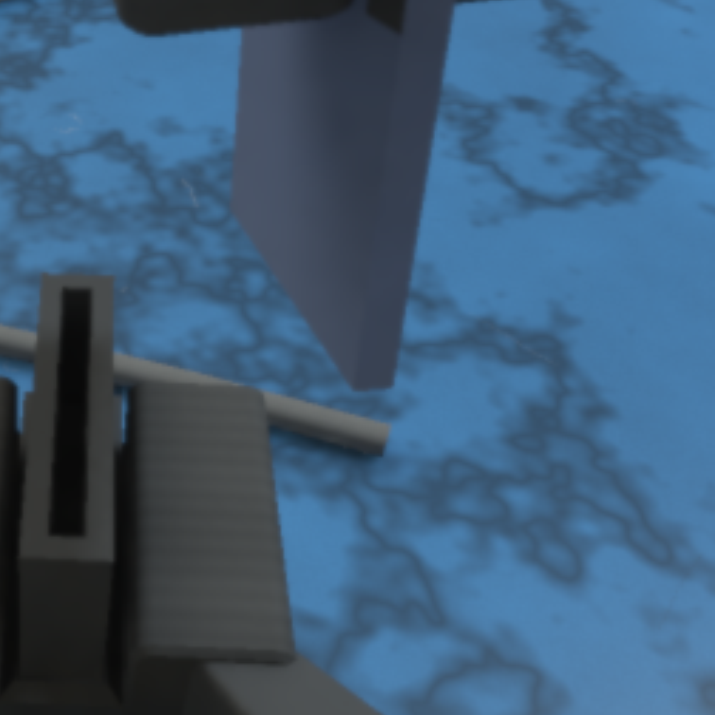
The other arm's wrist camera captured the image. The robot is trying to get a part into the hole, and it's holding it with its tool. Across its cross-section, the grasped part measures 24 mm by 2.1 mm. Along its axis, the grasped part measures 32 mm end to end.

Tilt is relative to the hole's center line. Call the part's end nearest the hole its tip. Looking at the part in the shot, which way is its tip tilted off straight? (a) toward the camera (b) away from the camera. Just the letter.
a

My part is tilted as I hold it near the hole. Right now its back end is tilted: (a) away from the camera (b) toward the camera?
a

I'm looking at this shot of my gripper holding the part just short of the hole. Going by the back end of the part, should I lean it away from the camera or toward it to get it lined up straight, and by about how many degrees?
Toward the camera, 12.8°

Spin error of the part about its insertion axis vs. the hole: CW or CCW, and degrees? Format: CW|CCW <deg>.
CCW 9.2

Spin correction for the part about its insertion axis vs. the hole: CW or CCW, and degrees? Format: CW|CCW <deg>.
CW 9.2

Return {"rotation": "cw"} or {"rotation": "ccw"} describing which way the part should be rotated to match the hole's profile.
{"rotation": "cw"}

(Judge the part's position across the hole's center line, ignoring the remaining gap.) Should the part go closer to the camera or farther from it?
Farther

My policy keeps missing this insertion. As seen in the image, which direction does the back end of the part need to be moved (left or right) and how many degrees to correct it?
Right, 4.5 degrees

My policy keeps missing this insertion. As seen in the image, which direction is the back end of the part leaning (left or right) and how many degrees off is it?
Left, 4.5 degrees

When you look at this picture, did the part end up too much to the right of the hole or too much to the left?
right
